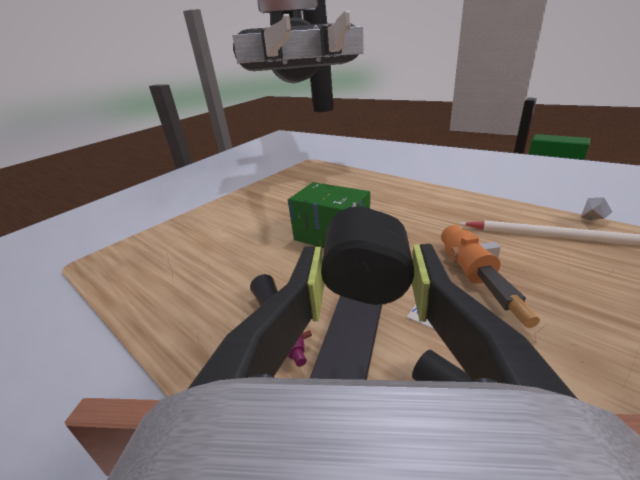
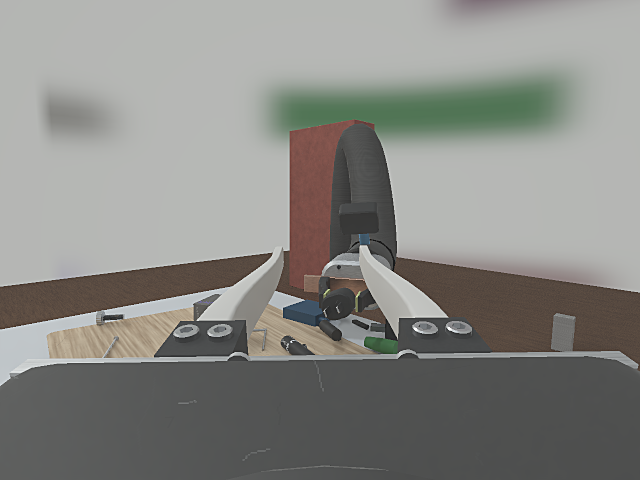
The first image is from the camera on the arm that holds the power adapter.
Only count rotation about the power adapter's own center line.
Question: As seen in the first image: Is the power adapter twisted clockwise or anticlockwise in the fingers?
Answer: clockwise
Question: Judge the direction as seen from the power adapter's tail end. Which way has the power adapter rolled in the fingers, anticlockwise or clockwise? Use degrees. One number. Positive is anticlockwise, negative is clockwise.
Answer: -22
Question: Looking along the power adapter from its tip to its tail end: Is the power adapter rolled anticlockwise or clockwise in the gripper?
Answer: anticlockwise
